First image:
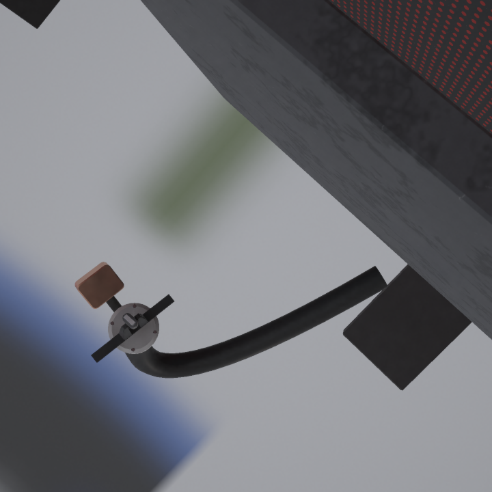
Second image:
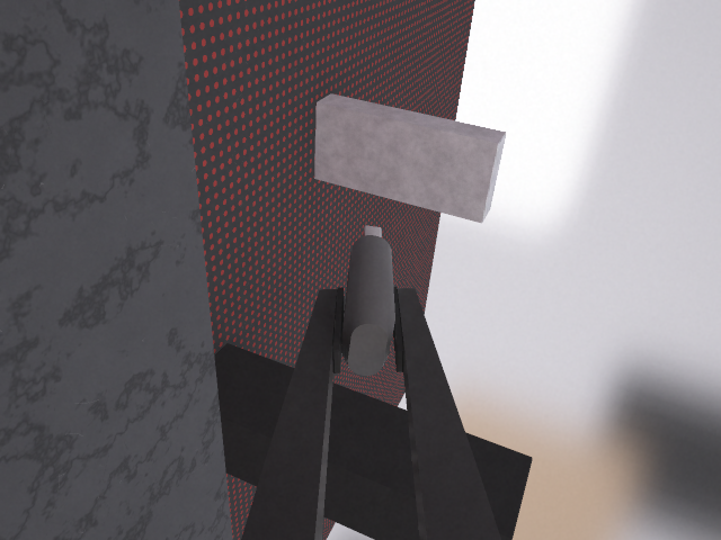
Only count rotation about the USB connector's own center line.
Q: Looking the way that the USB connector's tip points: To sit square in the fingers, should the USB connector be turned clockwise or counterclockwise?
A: counterclockwise
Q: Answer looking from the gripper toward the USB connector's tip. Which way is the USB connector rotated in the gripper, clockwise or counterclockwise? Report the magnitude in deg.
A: clockwise, 9°
